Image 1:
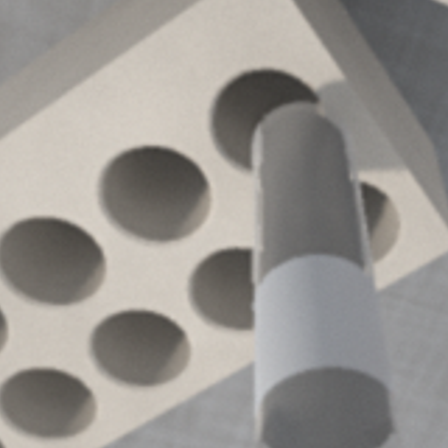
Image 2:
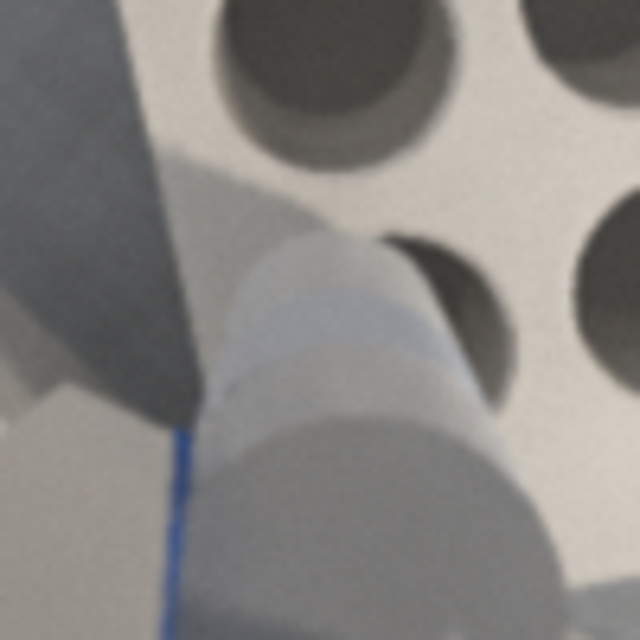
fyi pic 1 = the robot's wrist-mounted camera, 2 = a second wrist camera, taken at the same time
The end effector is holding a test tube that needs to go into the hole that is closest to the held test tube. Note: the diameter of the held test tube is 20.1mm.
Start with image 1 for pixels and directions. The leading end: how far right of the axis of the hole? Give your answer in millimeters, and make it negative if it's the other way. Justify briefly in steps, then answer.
Leading end at (302, 145), hole at (269, 125)
Gap along the axis ≈ 7.6 mm
Pushed straight in, it lands at (302, 129)
Its miss has a component of 32.9 px right
Scale that way ≈ 4.87 px/mm
Offset = 32.9 / 4.87 = 6.8 mm
Answer: 6.8
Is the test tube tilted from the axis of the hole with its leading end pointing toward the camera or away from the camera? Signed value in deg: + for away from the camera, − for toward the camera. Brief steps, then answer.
If it were straight, the test tube would be seen about 25° from end-on
It's seen about 30° from end-on
Its tail end leans 30 - 25 = 5° away from the camera, so its leading end points toward the camera
Answer: -5
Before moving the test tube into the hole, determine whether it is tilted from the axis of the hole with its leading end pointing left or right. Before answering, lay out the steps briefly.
Leading end at (302, 145)
50 mm back along its center line: (316, 300)
If it were straight, that would be at (304, 280)
The difference has a component of 12.4 px right
At about 6.22 px/mm, that's 12.4 / 6.22 = 2.0 mm
Its tail end leans asin(2.0 / 50) = 2° that way, so its leading end points left
Answer: Left
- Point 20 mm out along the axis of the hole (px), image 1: (267, 169)
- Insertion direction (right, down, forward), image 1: [-0.09, -0.60, 0.79]
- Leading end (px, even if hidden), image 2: (333, 335)
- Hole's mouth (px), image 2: (391, 353)
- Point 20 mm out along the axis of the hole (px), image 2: (401, 403)
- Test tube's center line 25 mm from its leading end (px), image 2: (337, 375)
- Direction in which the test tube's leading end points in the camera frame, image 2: [0.01, -0.20, 0.98]
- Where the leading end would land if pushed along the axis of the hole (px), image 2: (332, 318)
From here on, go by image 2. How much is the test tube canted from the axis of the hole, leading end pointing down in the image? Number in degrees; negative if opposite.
5
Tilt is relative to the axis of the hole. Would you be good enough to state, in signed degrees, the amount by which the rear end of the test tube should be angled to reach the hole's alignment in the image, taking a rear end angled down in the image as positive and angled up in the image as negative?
+5°
